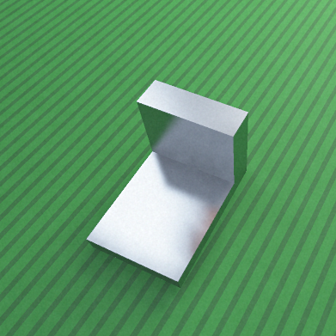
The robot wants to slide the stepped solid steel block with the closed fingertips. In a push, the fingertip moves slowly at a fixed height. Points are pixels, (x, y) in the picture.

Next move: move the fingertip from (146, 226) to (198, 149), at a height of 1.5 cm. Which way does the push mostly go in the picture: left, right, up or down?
up

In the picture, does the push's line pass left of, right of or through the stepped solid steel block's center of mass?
Through it

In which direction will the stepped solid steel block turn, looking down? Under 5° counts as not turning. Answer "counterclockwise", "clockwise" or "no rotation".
no rotation
